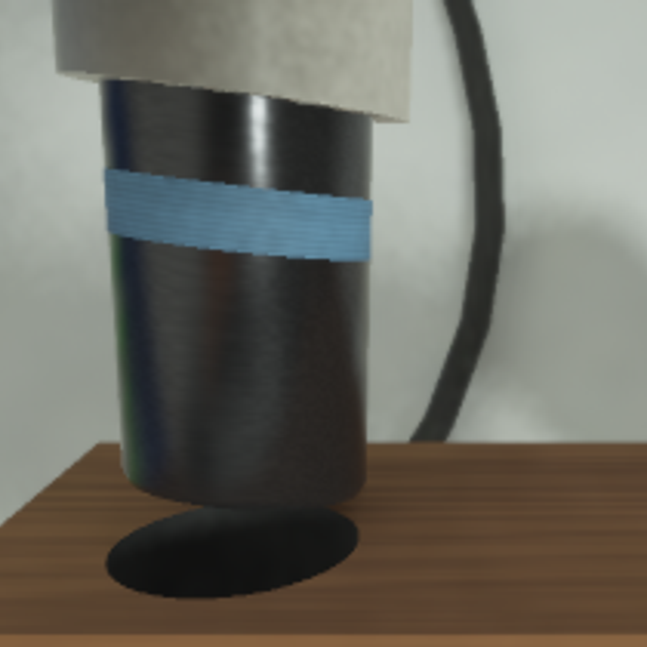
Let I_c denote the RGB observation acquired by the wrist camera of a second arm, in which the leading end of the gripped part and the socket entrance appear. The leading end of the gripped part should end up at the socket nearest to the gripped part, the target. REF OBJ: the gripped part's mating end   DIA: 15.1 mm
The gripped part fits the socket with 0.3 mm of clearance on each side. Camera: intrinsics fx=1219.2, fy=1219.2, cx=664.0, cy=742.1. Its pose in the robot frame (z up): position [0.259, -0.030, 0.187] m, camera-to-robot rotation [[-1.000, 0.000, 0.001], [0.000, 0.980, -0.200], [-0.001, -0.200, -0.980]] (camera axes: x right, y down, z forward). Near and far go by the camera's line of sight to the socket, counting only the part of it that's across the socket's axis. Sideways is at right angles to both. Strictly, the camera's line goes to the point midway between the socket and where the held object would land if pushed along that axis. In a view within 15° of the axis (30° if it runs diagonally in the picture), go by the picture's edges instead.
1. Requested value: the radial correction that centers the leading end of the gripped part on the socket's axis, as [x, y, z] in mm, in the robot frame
[0.2, 2.8, 2.9]

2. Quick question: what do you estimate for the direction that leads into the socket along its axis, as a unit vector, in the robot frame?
[0.00, 0.72, -0.70]

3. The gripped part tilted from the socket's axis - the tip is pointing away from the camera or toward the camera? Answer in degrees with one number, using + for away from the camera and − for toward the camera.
-6

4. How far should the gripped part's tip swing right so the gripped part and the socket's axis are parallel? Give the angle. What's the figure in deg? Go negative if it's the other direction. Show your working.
Tip at (248, 483)
20 mm back along its center line: (241, 147)
If it were straight, that would be at (183, 146)
The difference has a component of 58.4 px right
At about 18.03 px/mm, that's 58.4 / 18.03 = 3.2 mm
Its tail end leans asin(3.2 / 20) = 9° that way, so its tip points left
Final answer: 9

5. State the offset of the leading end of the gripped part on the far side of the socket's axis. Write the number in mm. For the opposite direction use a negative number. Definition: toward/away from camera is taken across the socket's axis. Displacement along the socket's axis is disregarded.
3.7

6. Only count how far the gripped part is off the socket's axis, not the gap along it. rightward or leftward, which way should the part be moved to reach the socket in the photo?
leftward

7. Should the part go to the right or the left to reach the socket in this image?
The left
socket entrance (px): (235, 545)
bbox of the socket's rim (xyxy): [105, 501, 359, 598]
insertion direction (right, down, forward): [0.00, 0.84, 0.54]
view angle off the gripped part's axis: 77 degrees
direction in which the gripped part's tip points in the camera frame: [-0.11, 0.91, 0.39]
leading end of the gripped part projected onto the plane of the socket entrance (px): (255, 522)
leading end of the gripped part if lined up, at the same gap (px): (227, 505)
